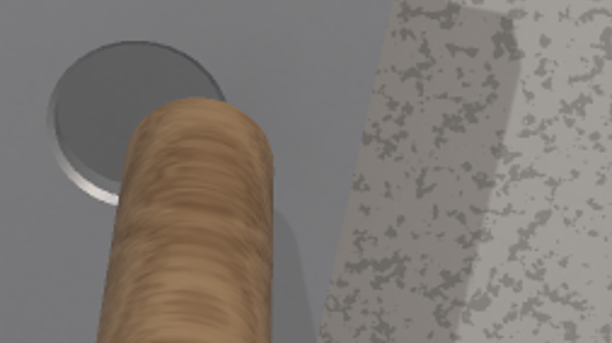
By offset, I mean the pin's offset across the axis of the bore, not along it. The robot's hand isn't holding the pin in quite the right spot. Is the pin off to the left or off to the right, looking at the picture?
It's off to the right.
